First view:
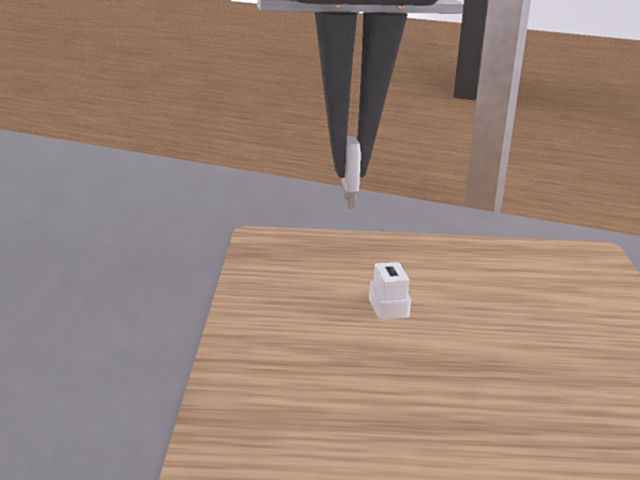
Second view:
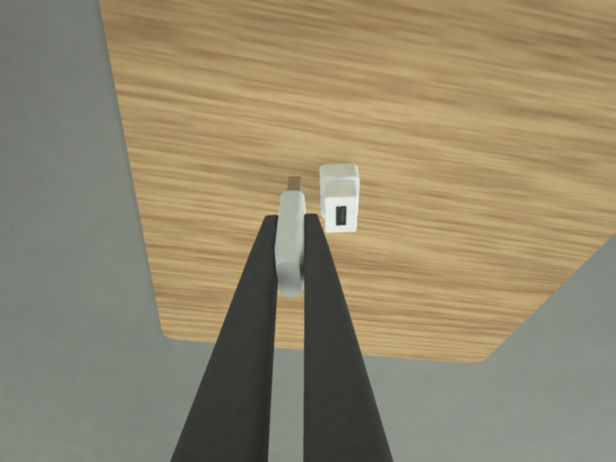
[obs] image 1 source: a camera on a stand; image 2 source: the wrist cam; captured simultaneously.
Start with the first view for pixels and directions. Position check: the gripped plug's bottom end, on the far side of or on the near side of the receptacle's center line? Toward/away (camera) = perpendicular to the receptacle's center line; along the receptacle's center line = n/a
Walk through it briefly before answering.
The first view: leading end at (349, 204), receptacle at (391, 271)
The second view: leading end at (295, 189), receptacle at (341, 215)
Let g be the gap along the axis, d the offset away from the first view's camera, and s the offset to the right in the first view
s ≈ -28.0 mm
In the first view it looks 38.3 mm out along the axis: 0.89 g + 0.46 d + 0.02 s = 38.3
In the second view it looks -11.0 mm out along the axis: 0.67 g - 0.69 d + 0.25 s = -11.0
Solving: g = 27.1 mm, d = 32.1 mm
=> far side
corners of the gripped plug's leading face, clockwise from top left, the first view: (343, 201), (350, 200), (355, 208), (347, 209)
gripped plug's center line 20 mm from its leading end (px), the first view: (350, 174)
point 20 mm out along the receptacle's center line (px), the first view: (394, 240)
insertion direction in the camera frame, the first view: [-0.03, 0.90, 0.43]
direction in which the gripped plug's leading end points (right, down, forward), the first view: [-0.02, 0.90, 0.43]
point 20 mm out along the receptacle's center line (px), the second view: (343, 246)
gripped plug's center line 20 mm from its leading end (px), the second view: (293, 227)
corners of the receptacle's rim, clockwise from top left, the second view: (335, 206), (346, 205), (346, 225), (335, 225)
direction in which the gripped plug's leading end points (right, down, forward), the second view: [0.01, -0.70, 0.71]
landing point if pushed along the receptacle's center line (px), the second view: (297, 148)
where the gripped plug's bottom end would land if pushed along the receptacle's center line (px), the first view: (347, 244)
